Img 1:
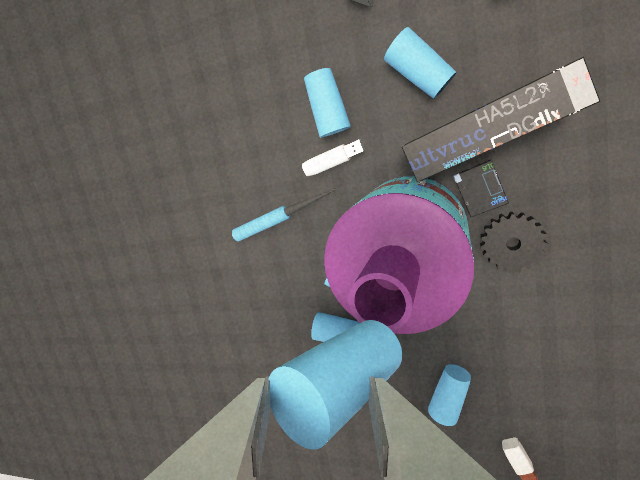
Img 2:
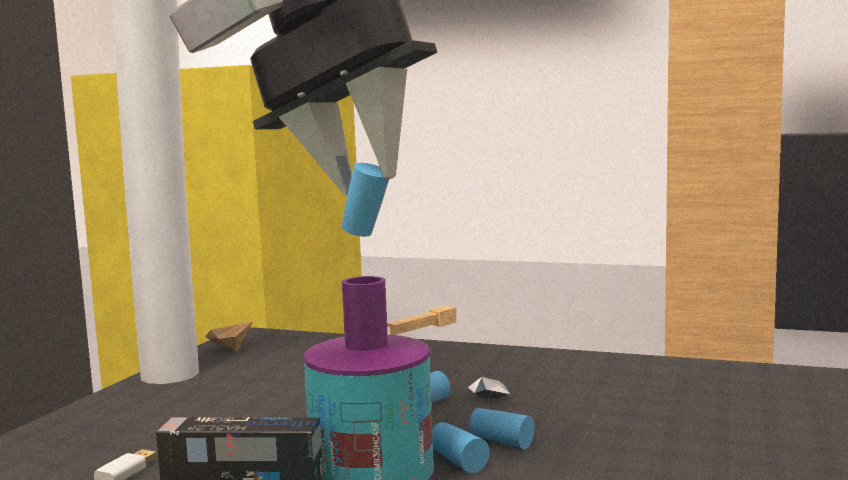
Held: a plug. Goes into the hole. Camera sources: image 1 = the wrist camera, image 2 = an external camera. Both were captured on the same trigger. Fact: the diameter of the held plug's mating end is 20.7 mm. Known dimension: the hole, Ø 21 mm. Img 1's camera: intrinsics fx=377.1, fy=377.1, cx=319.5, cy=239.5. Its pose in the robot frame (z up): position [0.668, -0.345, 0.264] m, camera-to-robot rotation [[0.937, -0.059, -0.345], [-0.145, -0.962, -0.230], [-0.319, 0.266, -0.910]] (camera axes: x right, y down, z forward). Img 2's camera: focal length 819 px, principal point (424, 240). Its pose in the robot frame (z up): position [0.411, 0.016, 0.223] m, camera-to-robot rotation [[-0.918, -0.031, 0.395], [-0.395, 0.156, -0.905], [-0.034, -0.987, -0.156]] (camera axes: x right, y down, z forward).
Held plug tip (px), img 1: (376, 346)
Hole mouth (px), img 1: (379, 303)
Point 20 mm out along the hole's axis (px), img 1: (369, 326)
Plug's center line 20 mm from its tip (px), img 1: (340, 374)
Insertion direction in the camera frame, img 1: [0.32, -0.27, 0.91]
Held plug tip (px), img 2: (356, 229)
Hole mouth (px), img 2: (363, 280)
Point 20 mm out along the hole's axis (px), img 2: (362, 247)
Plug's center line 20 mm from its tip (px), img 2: (364, 199)
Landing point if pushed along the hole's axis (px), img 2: (359, 279)
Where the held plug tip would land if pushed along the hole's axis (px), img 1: (390, 307)

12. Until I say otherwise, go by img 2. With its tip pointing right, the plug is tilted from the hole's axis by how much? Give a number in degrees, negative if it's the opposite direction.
-16.2

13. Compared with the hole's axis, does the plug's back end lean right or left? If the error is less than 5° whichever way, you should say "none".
Right

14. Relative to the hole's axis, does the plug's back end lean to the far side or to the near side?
Near side

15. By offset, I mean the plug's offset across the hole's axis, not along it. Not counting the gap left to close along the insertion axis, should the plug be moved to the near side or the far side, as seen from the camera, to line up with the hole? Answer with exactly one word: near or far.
near

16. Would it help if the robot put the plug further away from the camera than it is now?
No
